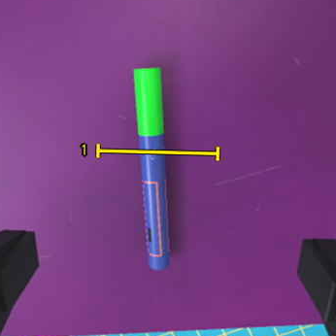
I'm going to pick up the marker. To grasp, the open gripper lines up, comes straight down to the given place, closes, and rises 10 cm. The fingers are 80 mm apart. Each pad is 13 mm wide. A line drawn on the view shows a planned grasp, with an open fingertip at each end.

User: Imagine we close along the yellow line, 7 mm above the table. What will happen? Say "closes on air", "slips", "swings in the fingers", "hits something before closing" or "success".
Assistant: success
